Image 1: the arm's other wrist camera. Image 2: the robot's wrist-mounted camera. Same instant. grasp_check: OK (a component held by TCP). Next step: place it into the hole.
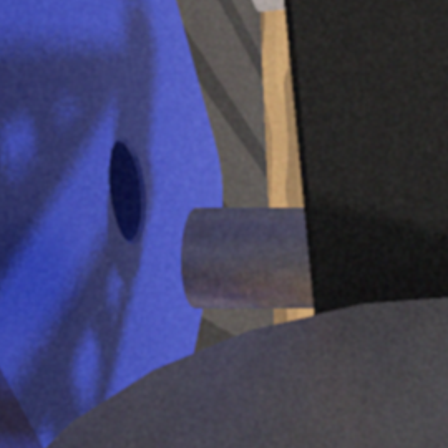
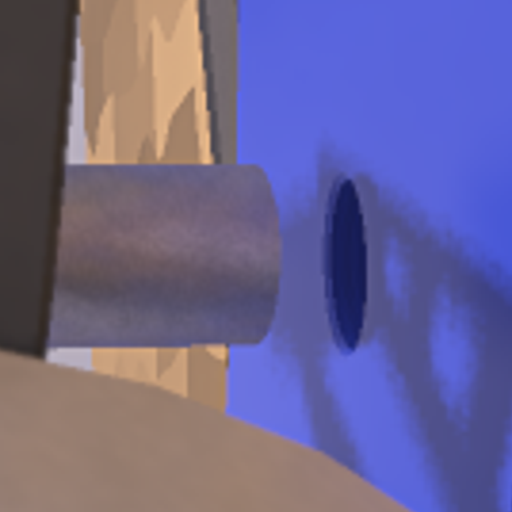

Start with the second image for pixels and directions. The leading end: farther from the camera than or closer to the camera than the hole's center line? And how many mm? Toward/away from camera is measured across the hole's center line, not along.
11.3 mm closer
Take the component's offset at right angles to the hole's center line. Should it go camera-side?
No.
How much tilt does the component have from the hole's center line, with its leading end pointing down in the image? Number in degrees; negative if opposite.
1
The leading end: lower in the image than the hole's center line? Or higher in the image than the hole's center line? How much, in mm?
1.0 mm higher
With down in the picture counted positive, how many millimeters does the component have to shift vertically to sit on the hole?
1.0 mm
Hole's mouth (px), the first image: [128, 190]
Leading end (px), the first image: [196, 257]
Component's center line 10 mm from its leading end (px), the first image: [271, 257]
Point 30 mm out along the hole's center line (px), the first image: [344, 170]
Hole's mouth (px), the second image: [344, 264]
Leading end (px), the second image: [253, 254]
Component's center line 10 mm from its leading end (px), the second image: [124, 255]
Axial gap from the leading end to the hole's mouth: 9.8 mm
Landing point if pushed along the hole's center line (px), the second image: [379, 250]
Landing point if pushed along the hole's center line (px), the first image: [122, 264]
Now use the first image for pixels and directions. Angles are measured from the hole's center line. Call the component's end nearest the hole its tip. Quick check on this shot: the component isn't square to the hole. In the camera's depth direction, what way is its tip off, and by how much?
Away from the camera, 2°
